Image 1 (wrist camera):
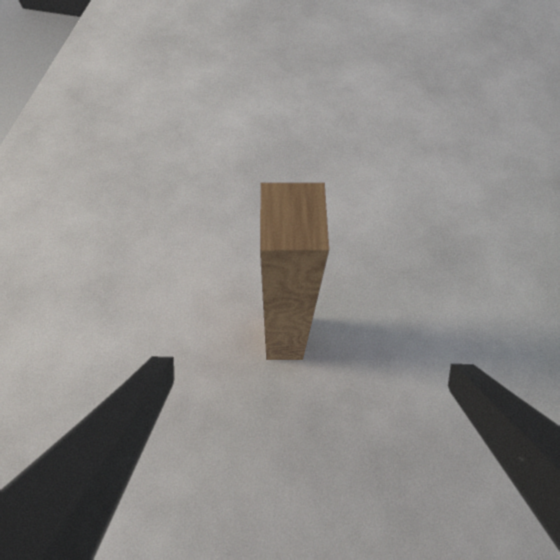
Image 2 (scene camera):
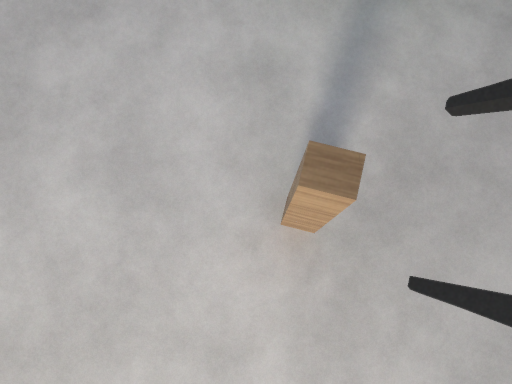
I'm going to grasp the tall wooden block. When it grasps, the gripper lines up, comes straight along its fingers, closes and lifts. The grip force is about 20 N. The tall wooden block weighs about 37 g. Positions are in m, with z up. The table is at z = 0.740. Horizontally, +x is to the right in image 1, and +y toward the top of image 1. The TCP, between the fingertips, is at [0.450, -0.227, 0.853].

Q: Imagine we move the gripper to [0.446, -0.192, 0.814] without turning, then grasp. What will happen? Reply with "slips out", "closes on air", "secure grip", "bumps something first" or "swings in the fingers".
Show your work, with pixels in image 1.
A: Open fingertips: [194, 304] and [388, 309]
Their height above the table: 0.074 m
Way in: clear.
The fingers overlap it by 0.008 m from their tips.
Width at the pads: 0.019 m
Once gripped, the pads press on it head-on.
Weight: about 37 g
Center of mass: [287, 295]
The pads can hold that.
Answer: secure grip

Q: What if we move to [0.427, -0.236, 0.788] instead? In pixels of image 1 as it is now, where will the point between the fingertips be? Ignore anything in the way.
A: [243, 431]

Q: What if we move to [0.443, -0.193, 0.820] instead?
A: [285, 304]

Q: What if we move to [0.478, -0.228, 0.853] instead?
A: [414, 377]

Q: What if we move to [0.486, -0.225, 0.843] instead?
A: [428, 374]

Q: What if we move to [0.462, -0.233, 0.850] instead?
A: [357, 397]

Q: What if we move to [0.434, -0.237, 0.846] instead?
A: [257, 412]
